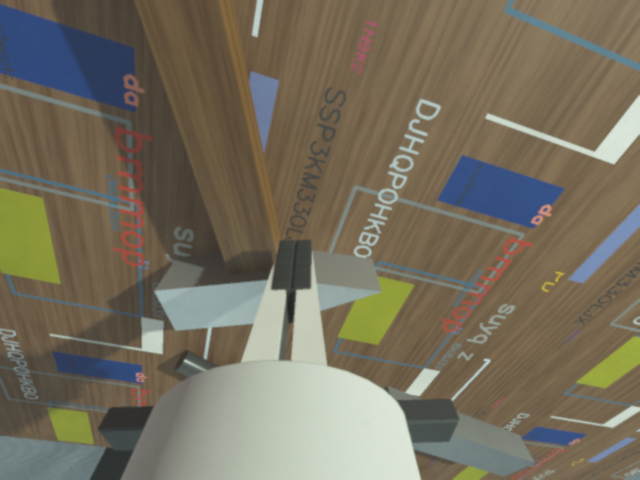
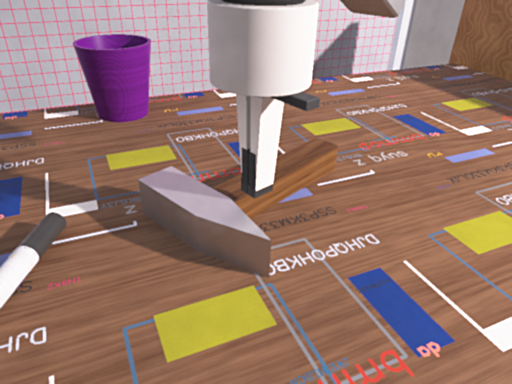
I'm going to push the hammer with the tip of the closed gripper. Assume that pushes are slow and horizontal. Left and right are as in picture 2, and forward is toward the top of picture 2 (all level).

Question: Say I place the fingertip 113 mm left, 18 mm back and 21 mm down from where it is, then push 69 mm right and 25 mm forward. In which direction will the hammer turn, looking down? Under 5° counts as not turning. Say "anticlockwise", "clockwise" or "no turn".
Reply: clockwise
